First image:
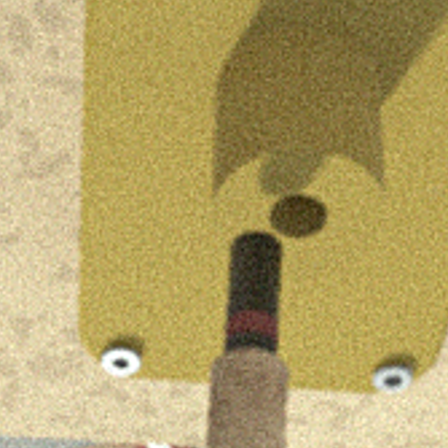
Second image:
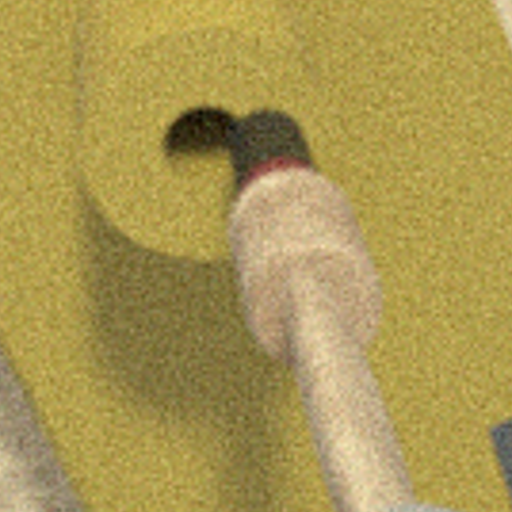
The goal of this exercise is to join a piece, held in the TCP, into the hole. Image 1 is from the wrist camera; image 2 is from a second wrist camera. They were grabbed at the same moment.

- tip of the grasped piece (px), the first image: (256, 247)
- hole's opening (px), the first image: (298, 216)
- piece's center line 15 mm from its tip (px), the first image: (249, 380)
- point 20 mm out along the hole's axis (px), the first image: (301, 382)
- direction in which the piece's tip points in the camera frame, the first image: [0.07, -0.89, 0.45]
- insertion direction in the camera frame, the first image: [0.04, -0.85, 0.53]
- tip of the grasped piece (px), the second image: (266, 144)
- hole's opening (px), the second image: (205, 144)
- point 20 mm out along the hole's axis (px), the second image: (234, 297)
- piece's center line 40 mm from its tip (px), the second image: (358, 448)
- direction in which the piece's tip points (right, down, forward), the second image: [0.02, -0.19, 0.98]
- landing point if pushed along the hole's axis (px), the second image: (259, 118)
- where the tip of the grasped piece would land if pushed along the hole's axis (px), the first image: (256, 216)
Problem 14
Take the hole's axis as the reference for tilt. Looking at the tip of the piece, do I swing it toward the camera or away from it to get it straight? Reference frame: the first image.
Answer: Away
